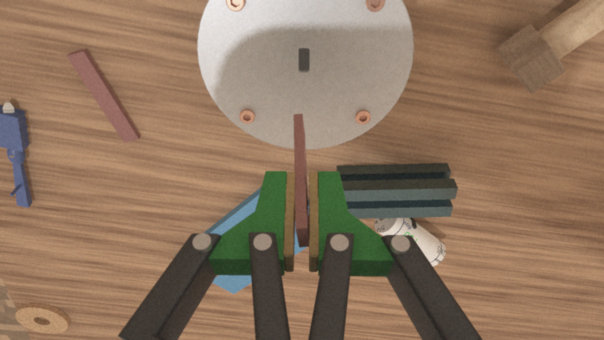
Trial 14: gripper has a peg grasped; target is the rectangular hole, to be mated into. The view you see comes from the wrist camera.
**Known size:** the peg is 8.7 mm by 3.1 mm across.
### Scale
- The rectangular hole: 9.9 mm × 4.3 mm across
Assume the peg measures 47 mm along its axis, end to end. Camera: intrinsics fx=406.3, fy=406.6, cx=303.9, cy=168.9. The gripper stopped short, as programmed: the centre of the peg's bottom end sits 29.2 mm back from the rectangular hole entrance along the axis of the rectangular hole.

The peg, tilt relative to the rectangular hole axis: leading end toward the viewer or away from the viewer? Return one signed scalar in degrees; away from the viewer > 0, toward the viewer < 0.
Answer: -6
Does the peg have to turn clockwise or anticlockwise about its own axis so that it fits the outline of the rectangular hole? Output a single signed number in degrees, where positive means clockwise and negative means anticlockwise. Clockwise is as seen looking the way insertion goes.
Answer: 6
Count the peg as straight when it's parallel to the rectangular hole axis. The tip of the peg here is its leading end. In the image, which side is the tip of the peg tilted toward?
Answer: Left
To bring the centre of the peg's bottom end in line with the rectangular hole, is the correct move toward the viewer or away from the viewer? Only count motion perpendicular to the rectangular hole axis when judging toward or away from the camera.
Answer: Toward
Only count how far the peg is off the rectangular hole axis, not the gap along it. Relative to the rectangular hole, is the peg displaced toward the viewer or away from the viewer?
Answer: Away from the viewer
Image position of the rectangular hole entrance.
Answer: [303, 60]
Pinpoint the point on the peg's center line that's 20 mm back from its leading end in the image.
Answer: [300, 164]
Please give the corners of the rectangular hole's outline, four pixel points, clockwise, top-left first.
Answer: [298, 48], [309, 48], [309, 72], [298, 72]
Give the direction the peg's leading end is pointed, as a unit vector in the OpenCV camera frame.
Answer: [-0.03, -0.72, 0.70]
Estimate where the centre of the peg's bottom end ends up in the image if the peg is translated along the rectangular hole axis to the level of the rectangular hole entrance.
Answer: [300, 84]
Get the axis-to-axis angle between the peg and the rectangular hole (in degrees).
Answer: 7
